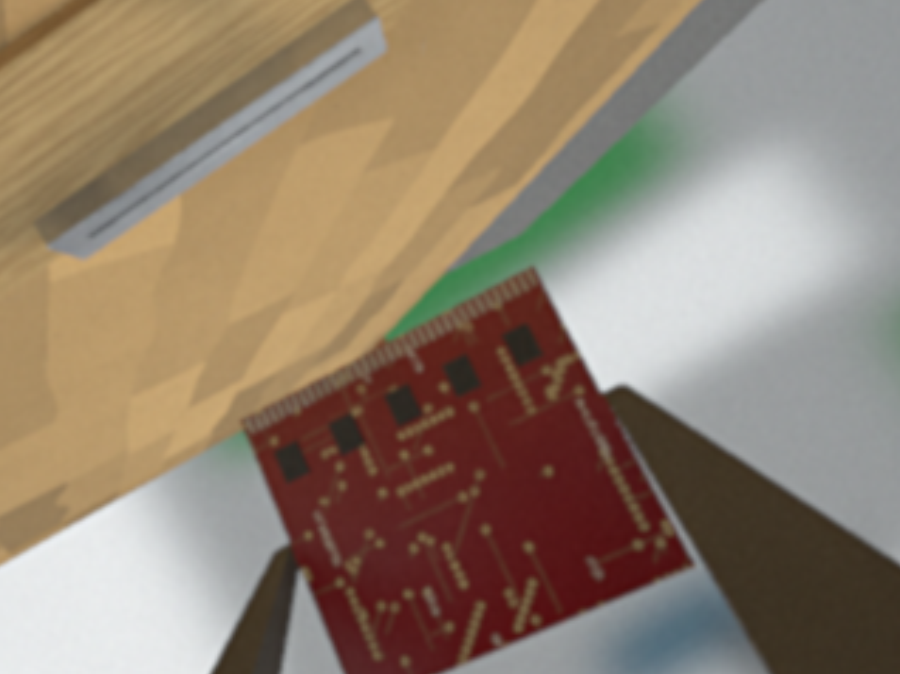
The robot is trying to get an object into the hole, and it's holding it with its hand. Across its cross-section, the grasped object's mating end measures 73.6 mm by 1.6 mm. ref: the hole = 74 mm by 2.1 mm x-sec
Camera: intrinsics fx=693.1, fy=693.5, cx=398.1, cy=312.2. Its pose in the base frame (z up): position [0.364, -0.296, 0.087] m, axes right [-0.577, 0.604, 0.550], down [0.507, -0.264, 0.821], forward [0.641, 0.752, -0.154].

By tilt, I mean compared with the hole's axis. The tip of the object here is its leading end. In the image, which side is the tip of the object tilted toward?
Right

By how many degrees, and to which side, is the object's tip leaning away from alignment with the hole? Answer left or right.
8 degrees, right

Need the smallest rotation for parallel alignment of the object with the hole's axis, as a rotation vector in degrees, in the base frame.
[-8, -3, 0]

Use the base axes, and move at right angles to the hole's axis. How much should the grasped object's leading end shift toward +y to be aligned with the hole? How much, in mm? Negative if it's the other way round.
-6.6

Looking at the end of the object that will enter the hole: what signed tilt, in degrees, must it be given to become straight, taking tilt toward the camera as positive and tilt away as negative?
4°

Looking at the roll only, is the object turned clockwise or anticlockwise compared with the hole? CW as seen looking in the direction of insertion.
Anticlockwise

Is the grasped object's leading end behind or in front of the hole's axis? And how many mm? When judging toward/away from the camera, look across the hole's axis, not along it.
Behind, 4.6 mm
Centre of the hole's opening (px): (223, 146)
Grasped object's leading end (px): (381, 346)
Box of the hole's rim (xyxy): [90, 51, 357, 238]
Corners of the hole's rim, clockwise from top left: (90, 236), (355, 51), (357, 55), (95, 238)
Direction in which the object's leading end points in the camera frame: [-0.42, -0.88, 0.22]
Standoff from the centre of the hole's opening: 56.4 mm
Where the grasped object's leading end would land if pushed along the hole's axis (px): (247, 143)
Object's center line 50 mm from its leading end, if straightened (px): (513, 547)
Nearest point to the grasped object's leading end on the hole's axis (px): (360, 356)
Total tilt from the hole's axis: 9°
